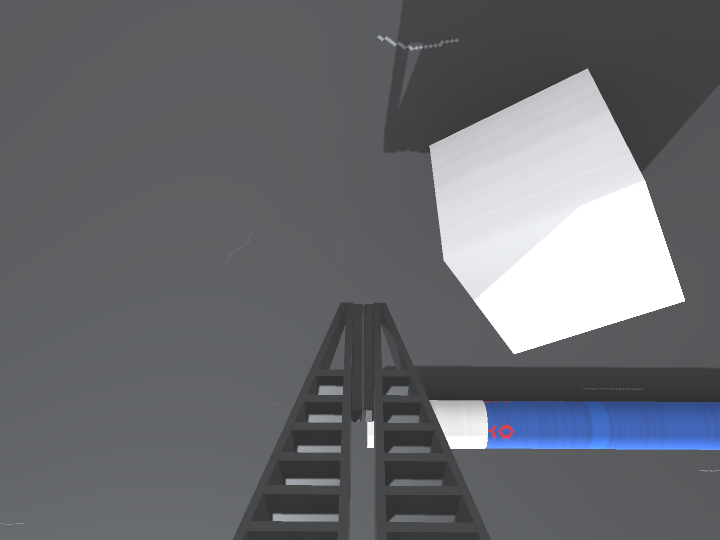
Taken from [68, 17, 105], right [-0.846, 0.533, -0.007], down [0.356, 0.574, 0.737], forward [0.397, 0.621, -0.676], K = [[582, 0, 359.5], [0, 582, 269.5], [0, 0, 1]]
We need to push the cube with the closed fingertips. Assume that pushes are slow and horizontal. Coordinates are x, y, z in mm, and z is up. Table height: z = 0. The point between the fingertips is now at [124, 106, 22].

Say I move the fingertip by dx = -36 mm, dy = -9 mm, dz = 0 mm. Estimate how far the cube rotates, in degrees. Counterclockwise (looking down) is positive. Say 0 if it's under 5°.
-25

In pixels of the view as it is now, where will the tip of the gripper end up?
[496, 226]

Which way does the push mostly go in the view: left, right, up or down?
right

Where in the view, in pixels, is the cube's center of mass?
[549, 218]
